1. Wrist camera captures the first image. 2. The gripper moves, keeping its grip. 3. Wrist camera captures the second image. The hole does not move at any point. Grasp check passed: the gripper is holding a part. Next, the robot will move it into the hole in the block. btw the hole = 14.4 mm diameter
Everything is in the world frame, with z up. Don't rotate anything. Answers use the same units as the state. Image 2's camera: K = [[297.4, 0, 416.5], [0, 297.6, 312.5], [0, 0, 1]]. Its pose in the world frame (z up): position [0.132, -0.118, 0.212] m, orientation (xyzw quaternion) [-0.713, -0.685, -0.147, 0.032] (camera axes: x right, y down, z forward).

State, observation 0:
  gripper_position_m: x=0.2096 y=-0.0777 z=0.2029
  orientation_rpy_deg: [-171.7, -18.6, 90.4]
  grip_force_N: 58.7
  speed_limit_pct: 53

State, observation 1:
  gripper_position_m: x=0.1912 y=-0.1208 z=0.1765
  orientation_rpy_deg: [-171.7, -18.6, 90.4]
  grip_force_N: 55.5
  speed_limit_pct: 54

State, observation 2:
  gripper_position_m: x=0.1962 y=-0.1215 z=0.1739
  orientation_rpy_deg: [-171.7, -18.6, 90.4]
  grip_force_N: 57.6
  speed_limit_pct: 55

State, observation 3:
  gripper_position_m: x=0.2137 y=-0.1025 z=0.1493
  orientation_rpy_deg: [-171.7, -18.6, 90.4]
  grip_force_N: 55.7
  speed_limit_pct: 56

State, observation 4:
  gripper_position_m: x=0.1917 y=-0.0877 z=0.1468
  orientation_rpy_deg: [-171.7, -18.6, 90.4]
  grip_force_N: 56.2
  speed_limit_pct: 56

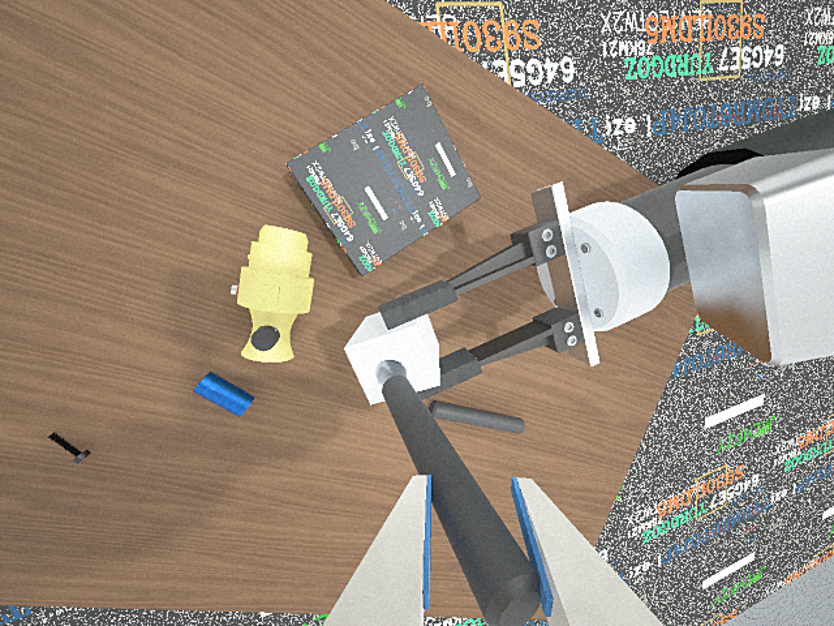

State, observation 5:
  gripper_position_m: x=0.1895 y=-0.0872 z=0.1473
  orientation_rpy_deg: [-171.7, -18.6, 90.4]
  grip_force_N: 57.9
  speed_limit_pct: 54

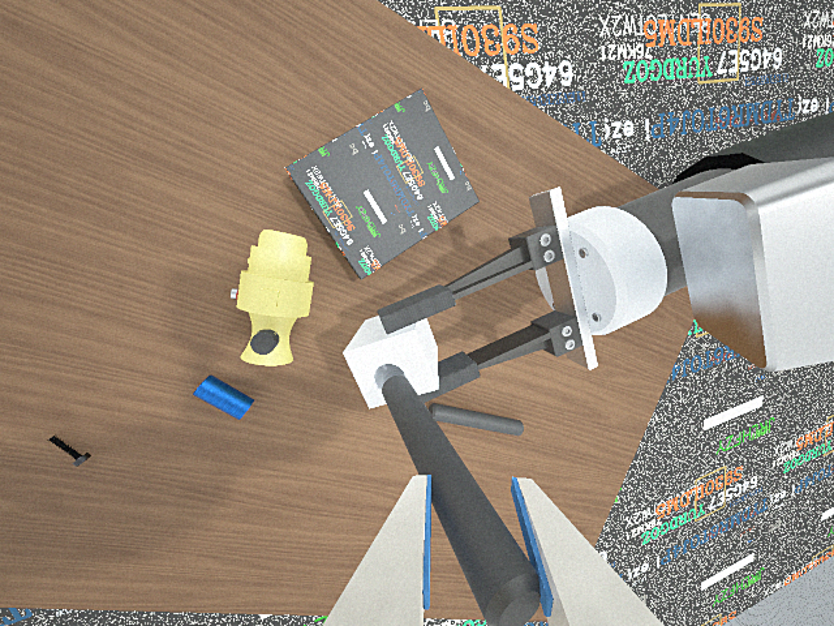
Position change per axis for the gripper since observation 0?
x=-0.0201 y=-0.0095 z=-0.0556

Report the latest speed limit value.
54%
